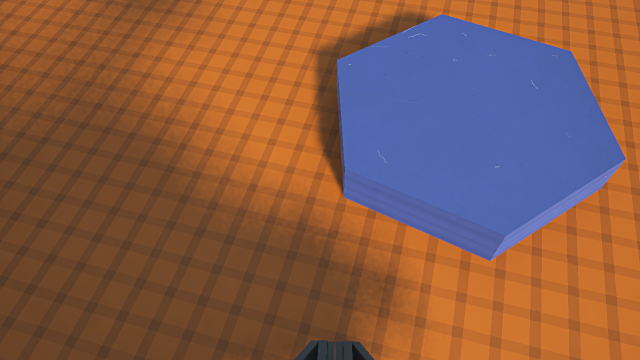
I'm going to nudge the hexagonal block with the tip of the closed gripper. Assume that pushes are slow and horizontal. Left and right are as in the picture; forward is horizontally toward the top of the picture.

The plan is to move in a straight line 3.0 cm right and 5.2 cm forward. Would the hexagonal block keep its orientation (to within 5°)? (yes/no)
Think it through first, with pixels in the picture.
The push goes from [335, 355] to [437, 160].
In the picture, it goes mostly up.
The center of mass is at [462, 121]. Projected to the push's height, it's at [465, 114].
The push's line passes through the center of mass.
Pushing up, through the center of mass, slides it with almost no turn.
Answer: yes
